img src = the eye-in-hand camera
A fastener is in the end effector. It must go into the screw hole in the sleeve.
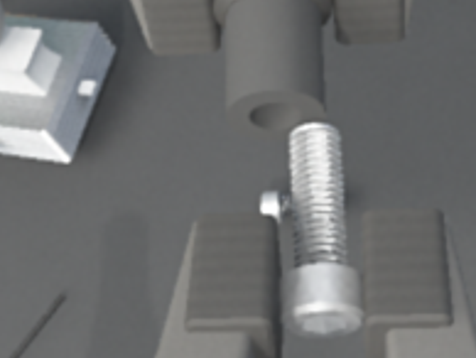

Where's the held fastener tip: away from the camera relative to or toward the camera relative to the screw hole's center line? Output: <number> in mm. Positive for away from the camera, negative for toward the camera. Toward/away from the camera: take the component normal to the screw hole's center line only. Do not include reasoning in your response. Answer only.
3.4
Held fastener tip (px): [314, 135]
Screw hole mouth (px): [275, 116]
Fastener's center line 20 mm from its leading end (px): [322, 294]
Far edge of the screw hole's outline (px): [276, 129]
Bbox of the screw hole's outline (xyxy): [249, 102, 302, 129]
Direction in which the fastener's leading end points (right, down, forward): [-0.03, -0.84, 0.54]
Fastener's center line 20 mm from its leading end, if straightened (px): [321, 293]
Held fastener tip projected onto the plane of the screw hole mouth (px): [314, 129]
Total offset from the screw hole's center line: 5.6 mm
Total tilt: 1°
